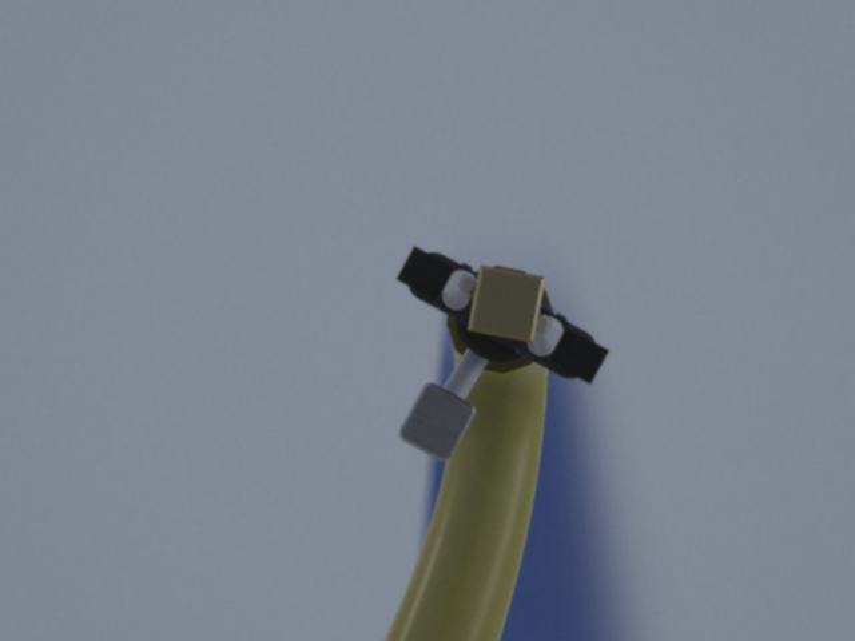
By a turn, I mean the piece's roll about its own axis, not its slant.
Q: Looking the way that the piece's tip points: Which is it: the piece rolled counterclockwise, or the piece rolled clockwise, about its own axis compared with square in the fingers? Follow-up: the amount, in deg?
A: 18° clockwise
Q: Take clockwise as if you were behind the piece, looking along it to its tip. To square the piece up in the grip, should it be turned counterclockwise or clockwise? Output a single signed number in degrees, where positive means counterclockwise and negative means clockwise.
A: +18
